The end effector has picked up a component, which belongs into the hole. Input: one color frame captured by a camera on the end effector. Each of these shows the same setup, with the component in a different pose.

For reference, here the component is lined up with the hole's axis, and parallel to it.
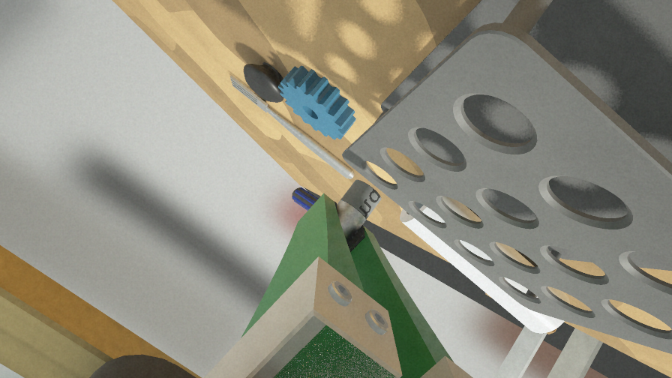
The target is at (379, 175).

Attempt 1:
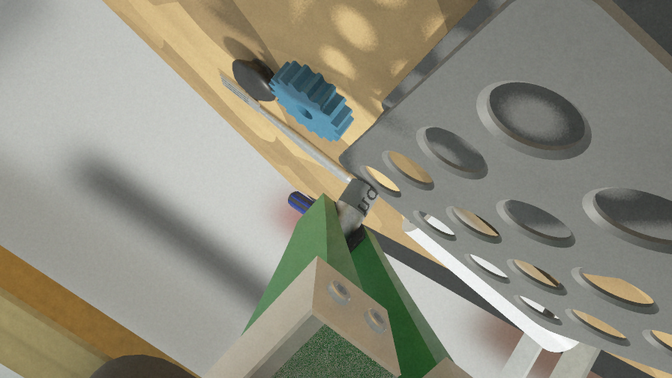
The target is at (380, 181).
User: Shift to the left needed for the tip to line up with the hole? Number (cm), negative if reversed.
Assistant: -0.35
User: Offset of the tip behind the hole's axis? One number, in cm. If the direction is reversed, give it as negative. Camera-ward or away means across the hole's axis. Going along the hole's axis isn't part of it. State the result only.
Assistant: +1.77
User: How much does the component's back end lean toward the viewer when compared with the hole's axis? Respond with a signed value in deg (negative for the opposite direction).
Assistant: -1
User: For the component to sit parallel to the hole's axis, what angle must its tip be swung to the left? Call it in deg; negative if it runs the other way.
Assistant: -4
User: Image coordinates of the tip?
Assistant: (365, 187)
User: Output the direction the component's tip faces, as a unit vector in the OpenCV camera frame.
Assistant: [0.55, -0.82, 0.18]

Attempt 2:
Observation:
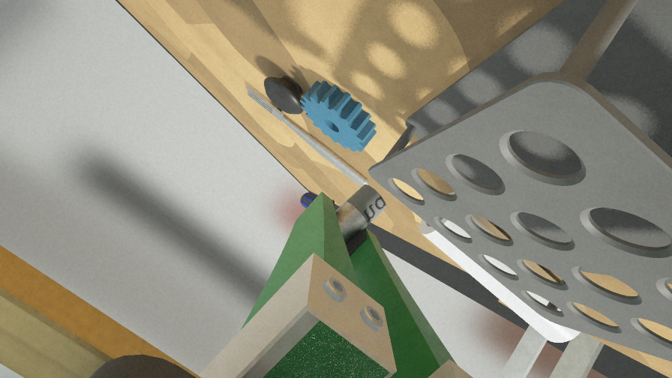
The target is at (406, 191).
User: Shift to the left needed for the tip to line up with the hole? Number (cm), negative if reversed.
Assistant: -1.00
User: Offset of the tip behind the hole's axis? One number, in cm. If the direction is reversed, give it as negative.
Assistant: -0.36
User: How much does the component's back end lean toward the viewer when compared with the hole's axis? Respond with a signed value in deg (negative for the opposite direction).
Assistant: +3
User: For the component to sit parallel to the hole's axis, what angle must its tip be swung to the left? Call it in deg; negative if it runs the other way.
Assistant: +10
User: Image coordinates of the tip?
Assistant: (375, 196)
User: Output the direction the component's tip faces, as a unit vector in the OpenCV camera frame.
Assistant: [0.73, -0.65, 0.23]

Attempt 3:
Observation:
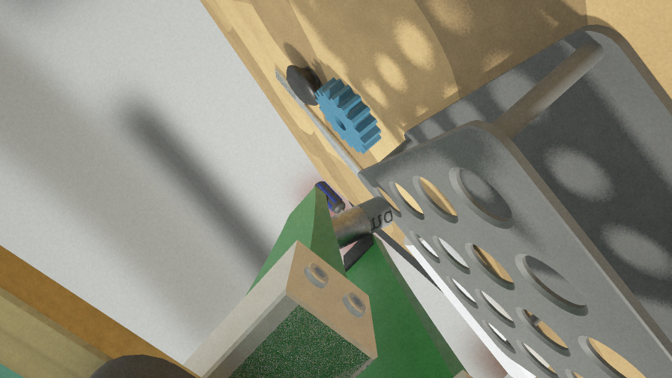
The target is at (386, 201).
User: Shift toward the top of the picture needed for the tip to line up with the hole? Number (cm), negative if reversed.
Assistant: +0.22
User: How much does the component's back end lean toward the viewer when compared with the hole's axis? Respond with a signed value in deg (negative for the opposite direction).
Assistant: +17
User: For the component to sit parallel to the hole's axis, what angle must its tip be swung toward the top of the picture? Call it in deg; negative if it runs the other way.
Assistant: +14
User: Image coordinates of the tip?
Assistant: (383, 210)
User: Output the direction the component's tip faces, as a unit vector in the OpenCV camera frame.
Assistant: [0.86, -0.35, 0.38]

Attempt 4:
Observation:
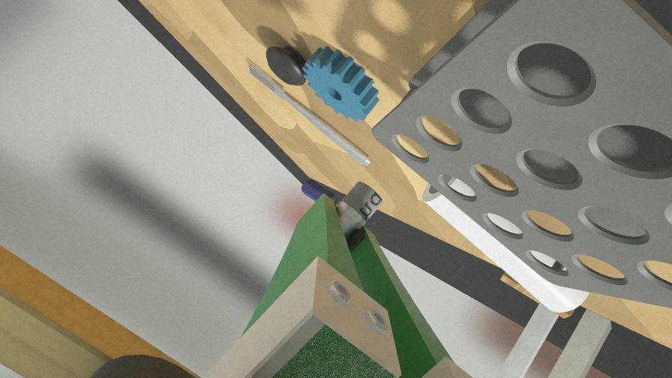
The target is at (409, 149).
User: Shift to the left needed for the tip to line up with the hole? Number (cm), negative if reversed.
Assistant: -0.26
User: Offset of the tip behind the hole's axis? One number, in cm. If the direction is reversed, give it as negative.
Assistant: -0.03
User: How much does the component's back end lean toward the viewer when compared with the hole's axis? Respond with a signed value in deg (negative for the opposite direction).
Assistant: -2
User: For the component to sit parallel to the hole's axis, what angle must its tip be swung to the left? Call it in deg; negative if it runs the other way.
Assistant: +3
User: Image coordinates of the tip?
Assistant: (370, 191)
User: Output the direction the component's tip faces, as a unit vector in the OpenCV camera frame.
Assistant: [0.65, -0.75, 0.15]

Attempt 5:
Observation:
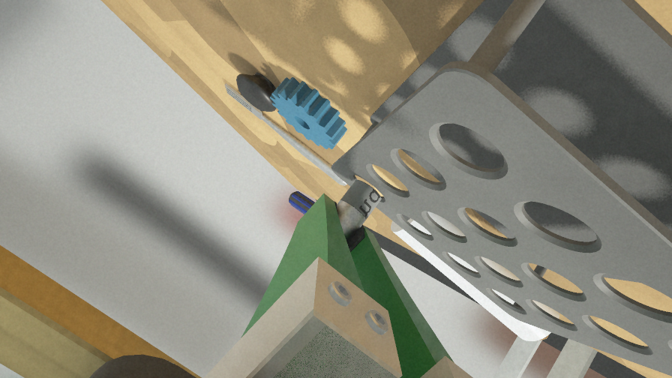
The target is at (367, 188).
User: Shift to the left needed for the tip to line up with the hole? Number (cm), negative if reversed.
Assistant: +0.08
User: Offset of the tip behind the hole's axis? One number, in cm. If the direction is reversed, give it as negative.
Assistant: -0.37
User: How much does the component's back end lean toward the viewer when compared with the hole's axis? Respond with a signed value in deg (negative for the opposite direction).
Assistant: 0
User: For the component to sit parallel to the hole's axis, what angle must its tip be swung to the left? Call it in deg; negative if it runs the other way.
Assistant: 0
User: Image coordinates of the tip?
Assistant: (368, 189)
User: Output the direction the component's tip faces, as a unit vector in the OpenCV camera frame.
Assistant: [0.60, -0.77, 0.20]

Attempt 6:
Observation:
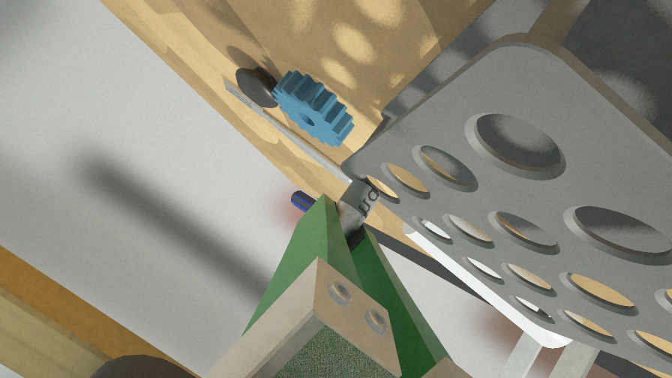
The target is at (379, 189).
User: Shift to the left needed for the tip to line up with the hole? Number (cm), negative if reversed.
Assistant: -0.47
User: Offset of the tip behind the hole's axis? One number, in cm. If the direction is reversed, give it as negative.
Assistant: +1.01
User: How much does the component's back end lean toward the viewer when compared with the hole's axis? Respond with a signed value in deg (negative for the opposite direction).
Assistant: -1
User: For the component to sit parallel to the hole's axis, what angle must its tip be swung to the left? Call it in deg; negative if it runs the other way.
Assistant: -1
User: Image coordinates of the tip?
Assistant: (367, 188)
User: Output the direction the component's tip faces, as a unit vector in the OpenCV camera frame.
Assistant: [0.58, -0.80, 0.18]

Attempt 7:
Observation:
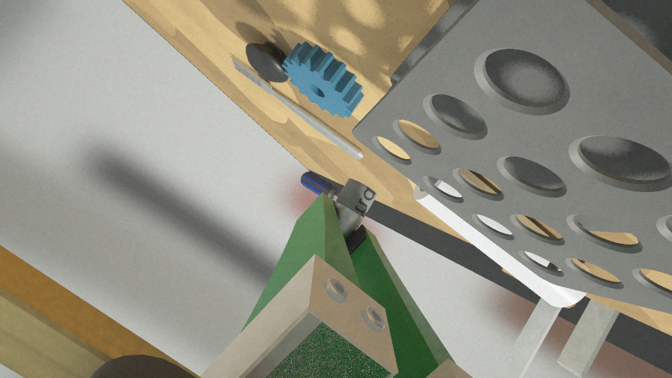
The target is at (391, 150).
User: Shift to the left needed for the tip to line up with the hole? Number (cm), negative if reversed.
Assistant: -0.13
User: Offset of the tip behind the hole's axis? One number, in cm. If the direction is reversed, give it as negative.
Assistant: +0.49
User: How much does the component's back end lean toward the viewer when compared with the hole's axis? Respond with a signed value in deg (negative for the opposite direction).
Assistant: -5
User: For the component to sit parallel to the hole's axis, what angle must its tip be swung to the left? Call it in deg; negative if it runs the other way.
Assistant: -4
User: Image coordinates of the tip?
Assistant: (363, 186)
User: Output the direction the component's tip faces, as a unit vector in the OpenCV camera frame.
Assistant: [0.51, -0.86, 0.07]
